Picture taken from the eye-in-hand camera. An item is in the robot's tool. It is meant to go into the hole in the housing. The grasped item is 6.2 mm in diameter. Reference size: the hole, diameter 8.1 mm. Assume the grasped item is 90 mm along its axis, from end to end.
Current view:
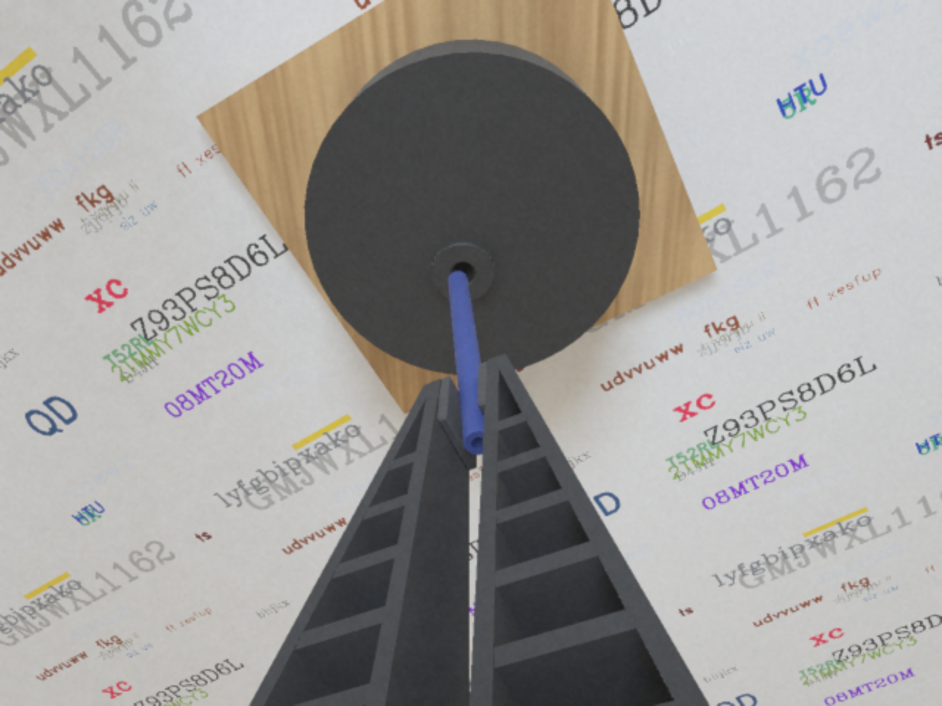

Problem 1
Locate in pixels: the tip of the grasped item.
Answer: [457, 280]
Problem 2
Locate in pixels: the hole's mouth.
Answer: [463, 273]
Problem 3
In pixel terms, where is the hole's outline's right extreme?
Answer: [475, 273]
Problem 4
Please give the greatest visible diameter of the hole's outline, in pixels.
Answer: 24
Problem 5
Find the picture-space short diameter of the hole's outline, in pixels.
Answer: 22
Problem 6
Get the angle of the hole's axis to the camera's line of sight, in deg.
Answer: 23
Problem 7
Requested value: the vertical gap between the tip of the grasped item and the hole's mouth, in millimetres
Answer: 12.1
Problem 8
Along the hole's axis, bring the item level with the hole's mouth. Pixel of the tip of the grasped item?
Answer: [458, 266]
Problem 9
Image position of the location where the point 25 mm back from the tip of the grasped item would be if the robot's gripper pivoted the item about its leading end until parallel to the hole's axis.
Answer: [457, 314]
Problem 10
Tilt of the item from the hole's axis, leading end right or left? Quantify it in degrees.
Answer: 3° left
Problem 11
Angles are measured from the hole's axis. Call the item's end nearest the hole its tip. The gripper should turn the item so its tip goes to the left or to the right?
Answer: So the tip goes to the right.
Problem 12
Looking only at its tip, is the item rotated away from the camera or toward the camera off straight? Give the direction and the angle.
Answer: Away from the camera, 2°
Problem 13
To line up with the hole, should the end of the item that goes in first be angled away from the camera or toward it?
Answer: toward
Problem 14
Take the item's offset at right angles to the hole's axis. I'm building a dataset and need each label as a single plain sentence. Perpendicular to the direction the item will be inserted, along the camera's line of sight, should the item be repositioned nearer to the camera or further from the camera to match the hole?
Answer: It should be repositioned further from the camera.
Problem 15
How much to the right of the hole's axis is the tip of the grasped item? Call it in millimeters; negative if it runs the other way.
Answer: -1.7
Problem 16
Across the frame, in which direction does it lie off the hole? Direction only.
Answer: left
